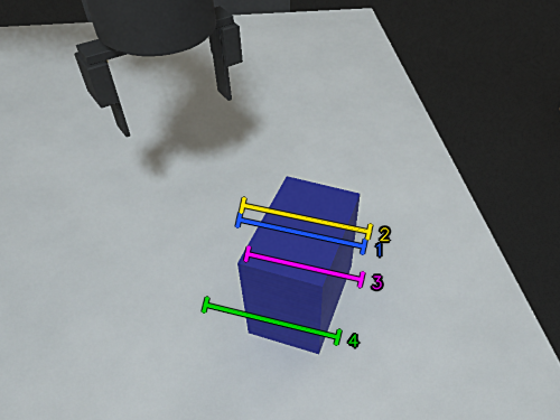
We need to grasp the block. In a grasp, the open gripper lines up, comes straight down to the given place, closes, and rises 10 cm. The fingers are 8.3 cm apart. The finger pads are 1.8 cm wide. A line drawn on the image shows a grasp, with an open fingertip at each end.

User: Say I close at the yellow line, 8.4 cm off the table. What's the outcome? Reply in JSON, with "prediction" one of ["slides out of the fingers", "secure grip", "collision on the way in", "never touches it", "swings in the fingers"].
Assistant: {"prediction": "never touches it"}
